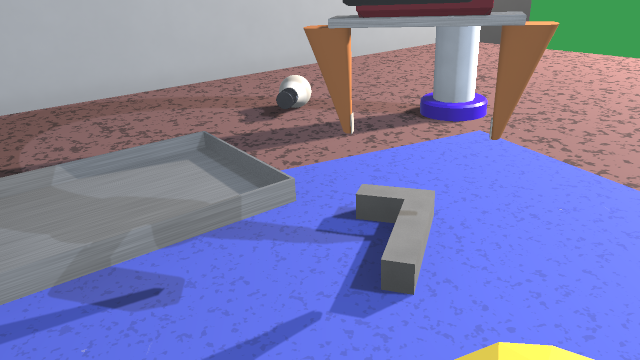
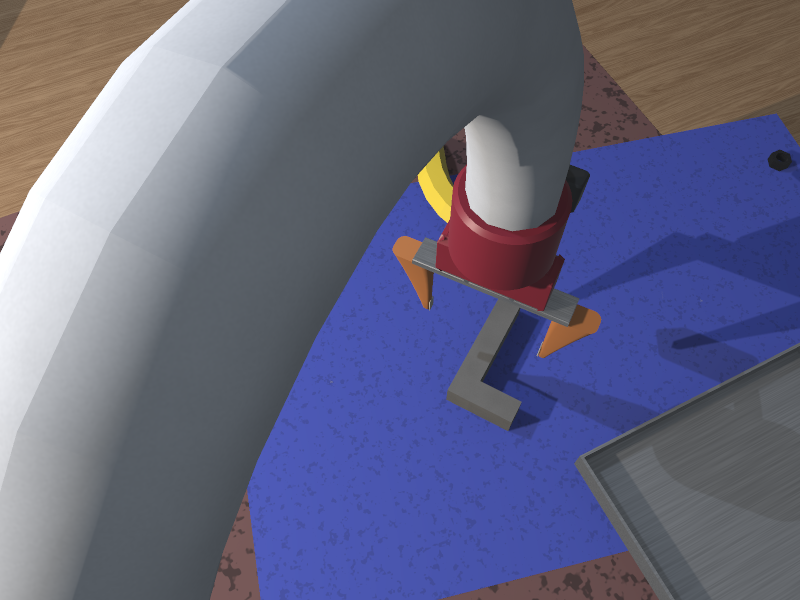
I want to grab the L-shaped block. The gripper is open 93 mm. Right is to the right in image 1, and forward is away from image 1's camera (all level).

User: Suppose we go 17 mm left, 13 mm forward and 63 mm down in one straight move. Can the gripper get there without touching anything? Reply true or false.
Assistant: true
